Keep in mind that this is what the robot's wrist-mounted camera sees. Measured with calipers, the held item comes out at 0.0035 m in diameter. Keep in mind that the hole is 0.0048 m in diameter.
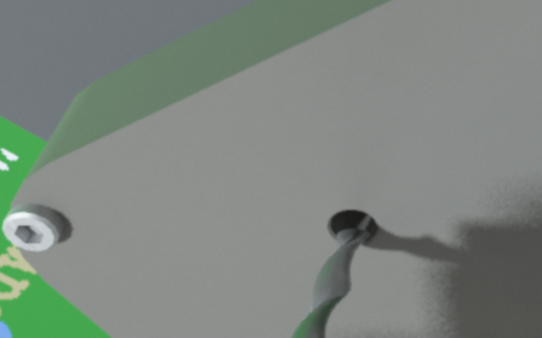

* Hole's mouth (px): (353, 228)
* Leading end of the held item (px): (353, 235)
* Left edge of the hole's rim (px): (330, 223)
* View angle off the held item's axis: 41°
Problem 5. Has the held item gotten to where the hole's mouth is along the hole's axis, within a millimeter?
Yes
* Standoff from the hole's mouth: 0.3 mm
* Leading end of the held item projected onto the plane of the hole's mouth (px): (354, 232)
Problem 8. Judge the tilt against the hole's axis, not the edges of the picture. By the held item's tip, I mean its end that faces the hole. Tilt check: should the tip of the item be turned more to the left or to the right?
left
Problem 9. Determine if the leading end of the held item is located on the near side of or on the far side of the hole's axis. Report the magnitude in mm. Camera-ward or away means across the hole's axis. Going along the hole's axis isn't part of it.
Far side, 0.6 mm
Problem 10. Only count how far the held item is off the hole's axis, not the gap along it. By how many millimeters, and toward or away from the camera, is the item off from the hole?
0.6 mm away from the camera.
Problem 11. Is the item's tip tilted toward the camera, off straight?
No.
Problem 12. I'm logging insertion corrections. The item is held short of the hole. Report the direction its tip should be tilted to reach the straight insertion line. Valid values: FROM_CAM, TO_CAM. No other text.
TO_CAM
